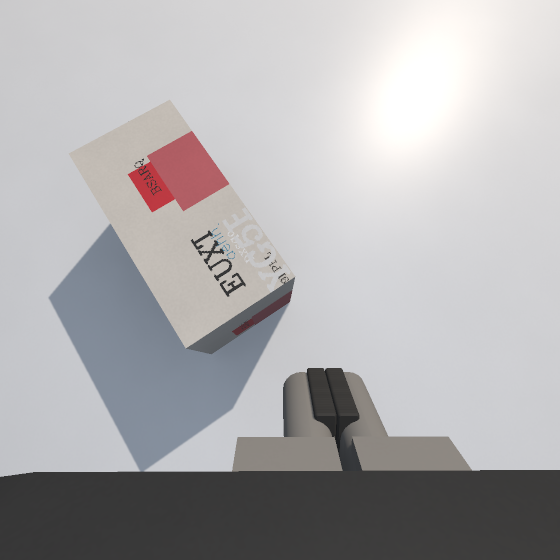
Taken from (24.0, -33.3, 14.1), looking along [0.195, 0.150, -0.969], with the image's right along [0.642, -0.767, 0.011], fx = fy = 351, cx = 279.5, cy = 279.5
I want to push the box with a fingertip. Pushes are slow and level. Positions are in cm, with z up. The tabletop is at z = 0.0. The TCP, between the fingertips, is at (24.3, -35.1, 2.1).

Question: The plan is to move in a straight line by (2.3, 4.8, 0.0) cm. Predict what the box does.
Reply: It slides, and turns counterclockwise by about 15° (seen from above).

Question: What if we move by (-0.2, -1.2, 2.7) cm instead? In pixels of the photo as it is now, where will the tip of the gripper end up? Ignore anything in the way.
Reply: (370, 444)

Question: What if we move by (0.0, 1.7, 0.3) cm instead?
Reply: (283, 360)
